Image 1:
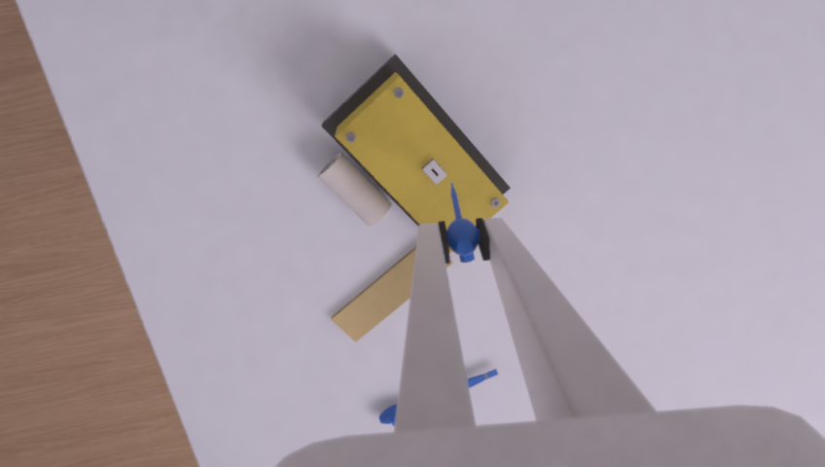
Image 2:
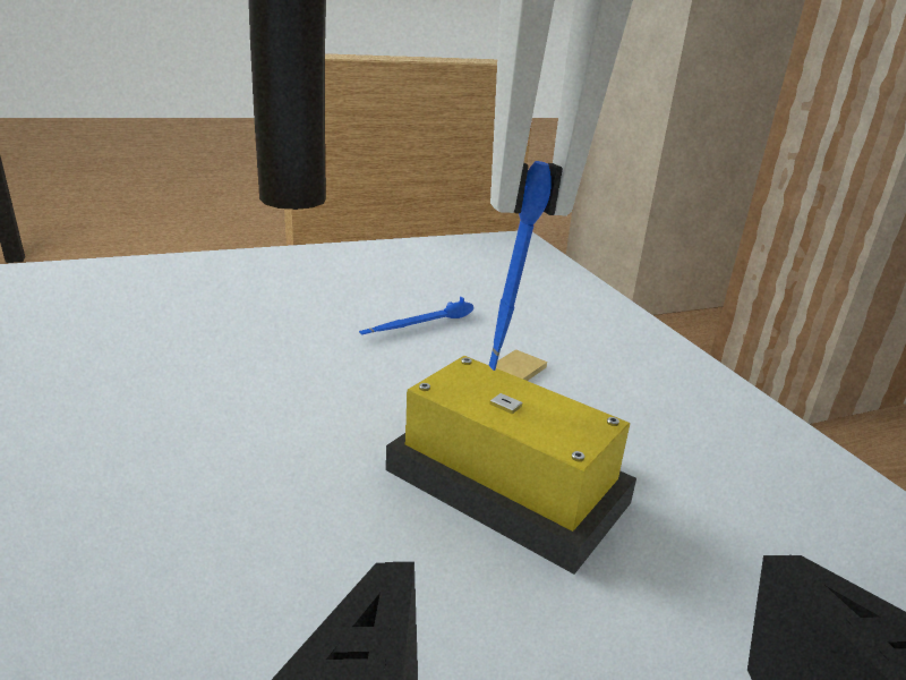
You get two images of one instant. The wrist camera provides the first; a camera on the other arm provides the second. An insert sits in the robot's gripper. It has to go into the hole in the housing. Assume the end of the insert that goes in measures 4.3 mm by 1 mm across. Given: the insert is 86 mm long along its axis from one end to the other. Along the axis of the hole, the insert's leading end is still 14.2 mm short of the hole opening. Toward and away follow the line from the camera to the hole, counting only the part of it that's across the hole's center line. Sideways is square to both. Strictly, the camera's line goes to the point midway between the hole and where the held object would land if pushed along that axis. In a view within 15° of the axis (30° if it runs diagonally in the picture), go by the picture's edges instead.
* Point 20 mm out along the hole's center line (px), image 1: (440, 182)
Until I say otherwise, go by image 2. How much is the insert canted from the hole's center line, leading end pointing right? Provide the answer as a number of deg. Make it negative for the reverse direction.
-6.9
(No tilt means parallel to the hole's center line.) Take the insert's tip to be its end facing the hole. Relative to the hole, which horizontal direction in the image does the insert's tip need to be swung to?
Right
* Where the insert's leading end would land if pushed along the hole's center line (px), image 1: (447, 179)
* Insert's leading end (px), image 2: (491, 367)
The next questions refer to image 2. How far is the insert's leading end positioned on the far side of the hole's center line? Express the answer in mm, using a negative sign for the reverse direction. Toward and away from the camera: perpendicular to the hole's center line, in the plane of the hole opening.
2
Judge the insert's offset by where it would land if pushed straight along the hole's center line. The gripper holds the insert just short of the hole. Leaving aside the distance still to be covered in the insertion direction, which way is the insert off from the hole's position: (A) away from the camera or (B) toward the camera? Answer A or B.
A
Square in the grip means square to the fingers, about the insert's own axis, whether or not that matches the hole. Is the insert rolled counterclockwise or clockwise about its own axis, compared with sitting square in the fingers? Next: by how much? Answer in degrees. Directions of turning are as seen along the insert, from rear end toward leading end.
Unclear from this view: somewhere between 2.0° clockwise and 26.0° counterclockwise. I'd look again from closer, or from another side.
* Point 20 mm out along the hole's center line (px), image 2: (511, 359)
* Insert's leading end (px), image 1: (452, 186)
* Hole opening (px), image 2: (506, 400)
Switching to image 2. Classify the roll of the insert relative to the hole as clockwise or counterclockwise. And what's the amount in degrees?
Hard to tell from this view: somewhere between 44.0° clockwise and 16.0° clockwise. I'd look again from closer, or from another side.
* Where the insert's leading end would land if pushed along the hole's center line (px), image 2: (489, 397)
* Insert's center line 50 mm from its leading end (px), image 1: (458, 216)
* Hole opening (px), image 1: (434, 172)
